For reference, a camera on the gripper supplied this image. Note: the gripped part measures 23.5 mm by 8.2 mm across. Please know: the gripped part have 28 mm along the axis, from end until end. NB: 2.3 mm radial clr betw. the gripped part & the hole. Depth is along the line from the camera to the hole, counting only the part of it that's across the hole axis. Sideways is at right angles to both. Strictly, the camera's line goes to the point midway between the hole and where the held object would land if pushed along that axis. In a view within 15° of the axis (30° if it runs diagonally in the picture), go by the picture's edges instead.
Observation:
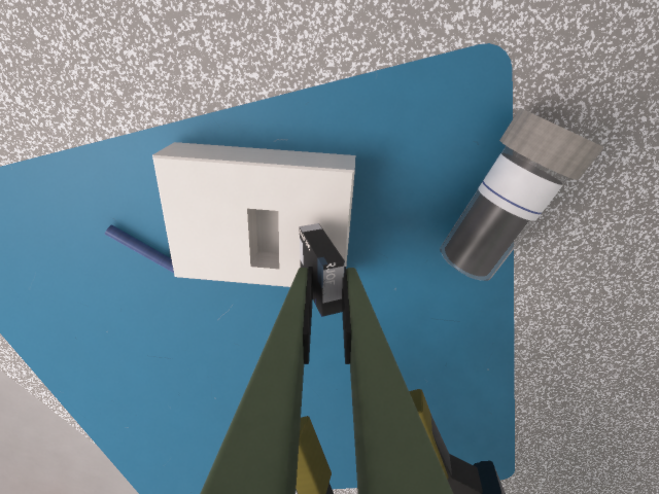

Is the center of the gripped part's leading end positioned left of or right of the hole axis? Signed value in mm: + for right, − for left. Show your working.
Leading end at (309, 249), hole at (263, 240)
Gap along the axis ≈ 4.0 mm
Pushed straight in, it lands at (310, 244)
Its miss has a component of 45.2 px right
Scale that way ≈ 2.39 px/mm
Offset = 45.2 / 2.39 = 18.9 mm
=> 18.9
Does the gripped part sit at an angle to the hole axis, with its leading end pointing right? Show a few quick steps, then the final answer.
Leading end at (309, 249)
20 mm back along its center line: (325, 277)
If it were straight, that would be at (302, 276)
The difference has a component of 22.1 px right
At about 2.71 px/mm, that's 22.1 / 2.71 = 8.2 mm
Its rear end leans asin(8.2 / 20) = 24° that way, so its leading end points left
=> no
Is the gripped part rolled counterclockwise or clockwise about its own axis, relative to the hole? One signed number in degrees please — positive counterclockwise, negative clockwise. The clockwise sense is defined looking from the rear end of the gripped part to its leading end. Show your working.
Across its leading end, its midline runs from (299, 251) to (318, 247)
Matched to the hole, that would run from (299, 250) to (318, 247)
So it's rolled about 2° counterclockwise
=> 2
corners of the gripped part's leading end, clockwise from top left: (298, 226), (318, 222), (318, 270), (300, 273)
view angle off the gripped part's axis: 37°
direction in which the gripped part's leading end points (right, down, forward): [-0.34, -0.52, 0.78]
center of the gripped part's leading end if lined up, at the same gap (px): (261, 244)
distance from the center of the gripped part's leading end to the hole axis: 19.8 mm
